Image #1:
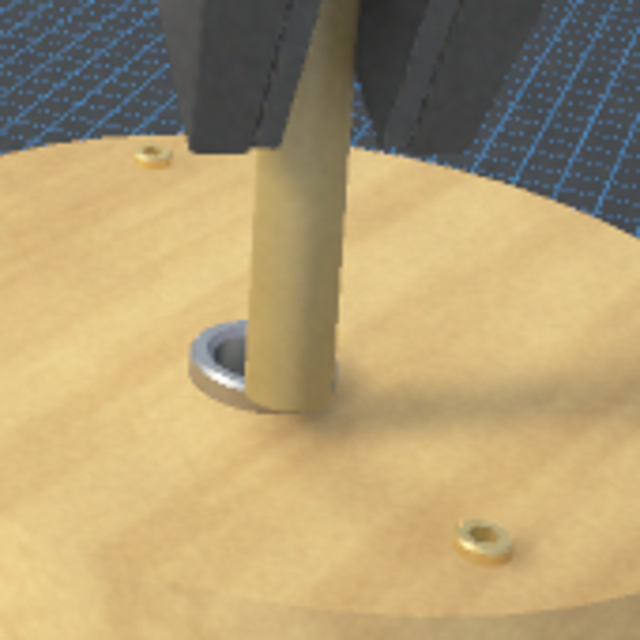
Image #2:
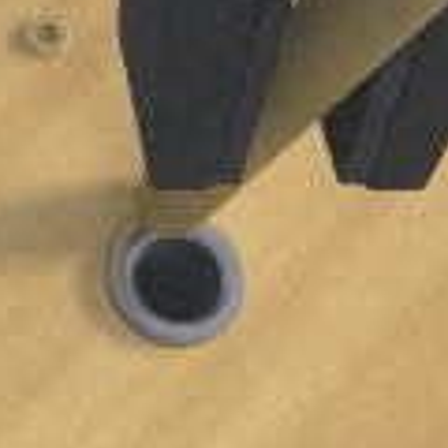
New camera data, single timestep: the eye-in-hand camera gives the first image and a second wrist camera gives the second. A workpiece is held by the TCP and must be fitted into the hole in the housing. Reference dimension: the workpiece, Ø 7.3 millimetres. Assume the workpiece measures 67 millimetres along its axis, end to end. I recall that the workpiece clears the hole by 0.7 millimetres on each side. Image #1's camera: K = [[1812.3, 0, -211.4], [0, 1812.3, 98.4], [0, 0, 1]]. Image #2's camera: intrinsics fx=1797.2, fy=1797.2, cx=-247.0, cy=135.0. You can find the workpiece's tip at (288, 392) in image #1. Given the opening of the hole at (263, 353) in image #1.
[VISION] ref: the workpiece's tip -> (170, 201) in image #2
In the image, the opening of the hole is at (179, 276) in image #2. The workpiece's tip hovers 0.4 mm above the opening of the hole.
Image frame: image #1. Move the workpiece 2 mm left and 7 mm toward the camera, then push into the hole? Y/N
No. That move goes the wrong way. Tilt the workpiece's back end 3 degrees right and 3 degrees toward the camera, pivoting on its leading end. Shift the workpiece 2 mm left and 7 mm away from the camera. Then guide it straight in.
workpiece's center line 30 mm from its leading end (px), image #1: (308, 56)
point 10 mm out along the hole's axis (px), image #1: (274, 253)
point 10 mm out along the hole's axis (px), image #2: (203, 244)
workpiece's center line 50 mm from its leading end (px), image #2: (351, 17)
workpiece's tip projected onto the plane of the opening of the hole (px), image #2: (169, 202)
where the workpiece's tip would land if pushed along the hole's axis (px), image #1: (287, 396)
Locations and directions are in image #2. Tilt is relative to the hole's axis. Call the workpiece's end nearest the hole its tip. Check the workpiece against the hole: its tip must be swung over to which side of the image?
Right
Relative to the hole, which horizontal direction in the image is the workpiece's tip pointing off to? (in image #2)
Left
